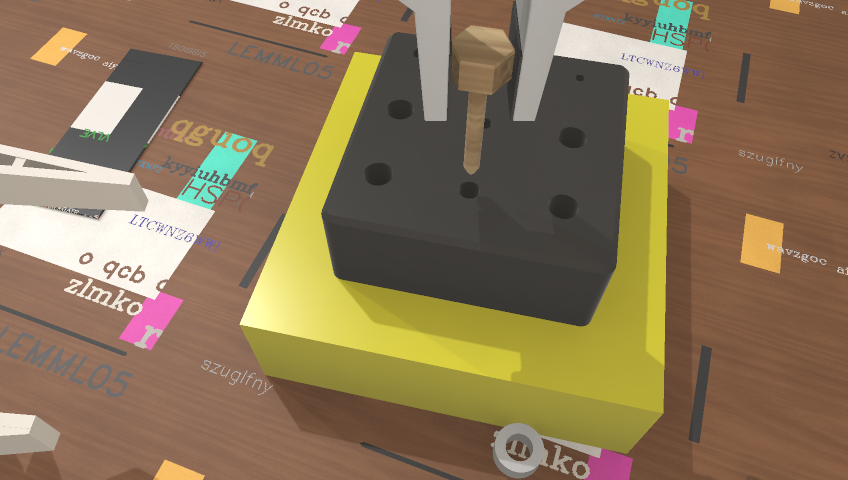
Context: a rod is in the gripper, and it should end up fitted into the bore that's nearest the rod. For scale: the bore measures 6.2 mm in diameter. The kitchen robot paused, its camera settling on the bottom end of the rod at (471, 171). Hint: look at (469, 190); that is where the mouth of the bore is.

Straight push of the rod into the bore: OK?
Yes. It's lined up and straight, so slide it straight in.

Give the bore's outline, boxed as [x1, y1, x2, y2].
[458, 181, 480, 198]

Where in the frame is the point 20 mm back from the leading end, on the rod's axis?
(475, 120)

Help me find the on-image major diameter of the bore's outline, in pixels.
22

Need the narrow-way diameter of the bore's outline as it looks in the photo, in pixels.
17

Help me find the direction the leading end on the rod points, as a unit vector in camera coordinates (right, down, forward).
[0.00, 0.56, 0.83]

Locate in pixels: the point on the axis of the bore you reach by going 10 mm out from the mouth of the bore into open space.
(471, 167)

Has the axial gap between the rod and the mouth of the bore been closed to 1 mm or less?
No

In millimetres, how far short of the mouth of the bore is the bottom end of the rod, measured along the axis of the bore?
7.5 mm

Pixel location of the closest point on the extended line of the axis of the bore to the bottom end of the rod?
(470, 173)

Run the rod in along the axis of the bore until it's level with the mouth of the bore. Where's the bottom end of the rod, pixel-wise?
(469, 188)

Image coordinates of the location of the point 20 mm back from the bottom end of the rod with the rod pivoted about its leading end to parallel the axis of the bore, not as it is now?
(476, 120)
